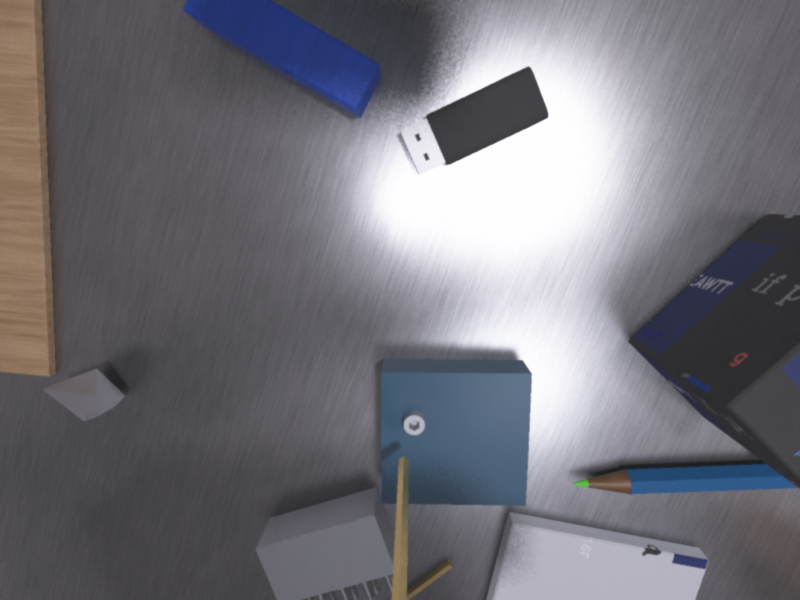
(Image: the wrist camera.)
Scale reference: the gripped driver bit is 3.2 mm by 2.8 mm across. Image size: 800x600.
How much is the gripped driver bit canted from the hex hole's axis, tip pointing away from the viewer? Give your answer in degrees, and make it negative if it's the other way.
0
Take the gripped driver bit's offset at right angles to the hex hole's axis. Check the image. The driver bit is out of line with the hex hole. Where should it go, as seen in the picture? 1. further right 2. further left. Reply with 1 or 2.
1
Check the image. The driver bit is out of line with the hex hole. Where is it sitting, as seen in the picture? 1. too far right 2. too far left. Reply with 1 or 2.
2
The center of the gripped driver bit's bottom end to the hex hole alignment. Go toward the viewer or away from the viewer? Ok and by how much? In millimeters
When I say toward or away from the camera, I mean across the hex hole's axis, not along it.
Toward, 6.7 mm
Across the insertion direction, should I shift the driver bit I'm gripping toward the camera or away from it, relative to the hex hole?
I should shift it toward the camera.
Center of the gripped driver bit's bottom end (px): (403, 461)
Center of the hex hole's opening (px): (414, 425)
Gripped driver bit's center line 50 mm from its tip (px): (399, 587)
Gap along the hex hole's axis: 10.0 mm
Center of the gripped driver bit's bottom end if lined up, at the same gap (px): (414, 440)
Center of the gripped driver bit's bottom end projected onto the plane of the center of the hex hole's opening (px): (404, 445)
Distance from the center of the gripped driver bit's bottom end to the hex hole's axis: 7.3 mm
